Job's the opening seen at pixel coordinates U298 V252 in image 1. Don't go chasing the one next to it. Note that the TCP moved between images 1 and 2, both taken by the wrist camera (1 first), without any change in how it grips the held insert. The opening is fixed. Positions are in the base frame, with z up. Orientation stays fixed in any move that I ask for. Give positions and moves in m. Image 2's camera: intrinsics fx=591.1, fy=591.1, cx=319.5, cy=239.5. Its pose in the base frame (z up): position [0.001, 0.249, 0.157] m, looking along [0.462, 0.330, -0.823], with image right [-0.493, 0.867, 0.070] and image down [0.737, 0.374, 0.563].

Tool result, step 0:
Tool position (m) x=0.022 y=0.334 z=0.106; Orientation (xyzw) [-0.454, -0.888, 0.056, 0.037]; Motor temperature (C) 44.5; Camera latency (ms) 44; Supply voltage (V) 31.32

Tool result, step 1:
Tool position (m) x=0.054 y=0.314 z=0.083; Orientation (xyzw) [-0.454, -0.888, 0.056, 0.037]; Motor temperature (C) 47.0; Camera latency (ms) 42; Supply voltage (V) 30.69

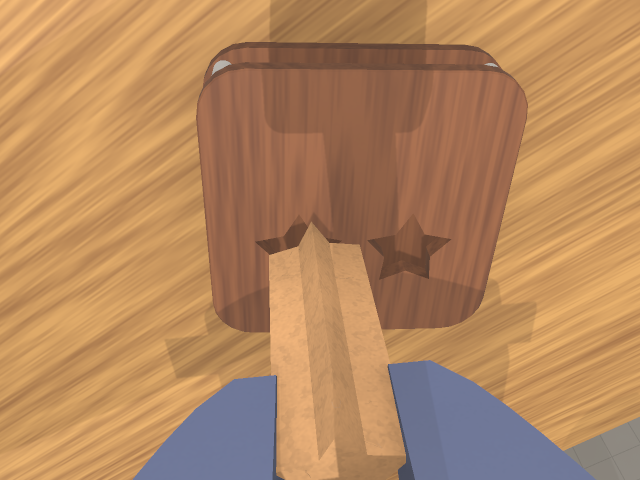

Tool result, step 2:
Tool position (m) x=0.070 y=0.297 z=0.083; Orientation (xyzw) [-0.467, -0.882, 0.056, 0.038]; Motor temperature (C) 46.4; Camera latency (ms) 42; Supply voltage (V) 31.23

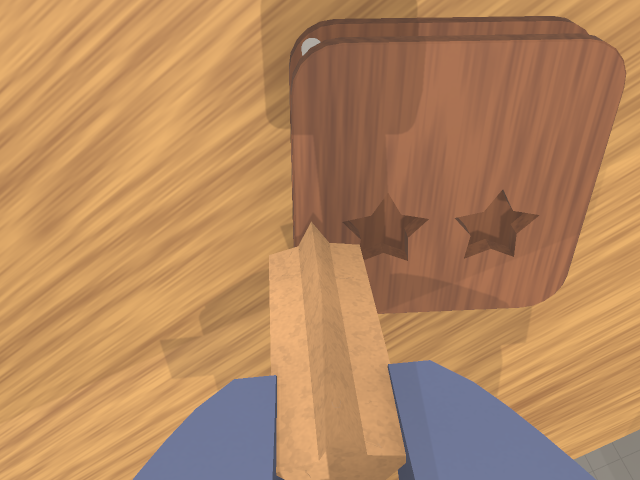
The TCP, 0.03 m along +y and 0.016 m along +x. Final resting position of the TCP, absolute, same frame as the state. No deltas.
x=0.086 y=0.327 z=0.083
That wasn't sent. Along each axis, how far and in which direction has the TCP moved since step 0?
x=0.048 y=-0.037 z=-0.023
